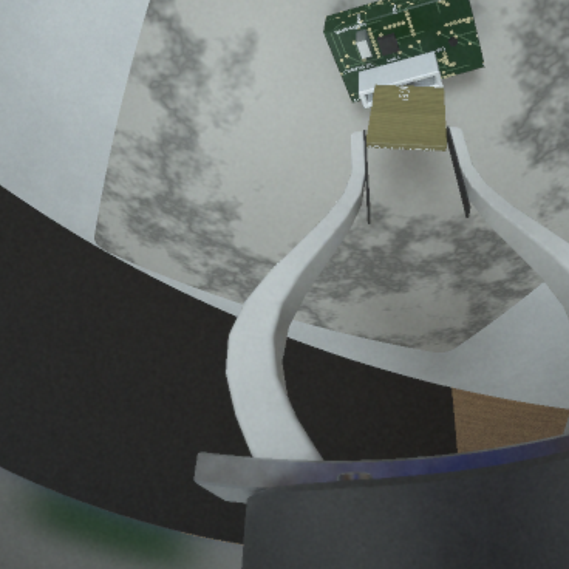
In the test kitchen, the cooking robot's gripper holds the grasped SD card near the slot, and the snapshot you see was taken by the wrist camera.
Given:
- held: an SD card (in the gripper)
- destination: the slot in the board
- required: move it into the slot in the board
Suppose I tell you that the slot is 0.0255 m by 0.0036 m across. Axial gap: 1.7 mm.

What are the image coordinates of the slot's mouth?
(400, 90)
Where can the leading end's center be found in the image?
(409, 88)
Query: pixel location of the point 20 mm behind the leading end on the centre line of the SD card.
(407, 122)
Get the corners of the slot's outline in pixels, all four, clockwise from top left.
(365, 95), (434, 77), (436, 85), (368, 103)
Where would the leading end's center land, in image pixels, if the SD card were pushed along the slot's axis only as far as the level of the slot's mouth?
(409, 85)
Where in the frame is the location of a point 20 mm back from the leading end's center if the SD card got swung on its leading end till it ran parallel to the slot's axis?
(414, 123)
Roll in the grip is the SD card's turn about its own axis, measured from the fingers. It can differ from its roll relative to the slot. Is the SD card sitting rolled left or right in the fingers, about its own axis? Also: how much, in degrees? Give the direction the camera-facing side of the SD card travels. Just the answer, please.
0.1 degrees right
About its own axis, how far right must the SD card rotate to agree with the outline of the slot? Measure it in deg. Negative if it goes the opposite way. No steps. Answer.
-17.0
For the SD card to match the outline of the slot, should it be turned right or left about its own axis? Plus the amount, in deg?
17.0 degrees left
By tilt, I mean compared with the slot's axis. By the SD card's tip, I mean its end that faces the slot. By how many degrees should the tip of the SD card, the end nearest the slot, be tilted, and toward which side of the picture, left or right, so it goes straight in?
5.8° to the left
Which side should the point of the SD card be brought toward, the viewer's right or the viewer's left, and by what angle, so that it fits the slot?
The viewer's left, 5.8°
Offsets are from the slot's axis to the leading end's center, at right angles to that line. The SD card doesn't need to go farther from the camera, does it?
Yes, it does.
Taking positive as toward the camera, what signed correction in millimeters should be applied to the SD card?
-1.8 mm
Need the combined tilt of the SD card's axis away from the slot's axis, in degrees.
6.0
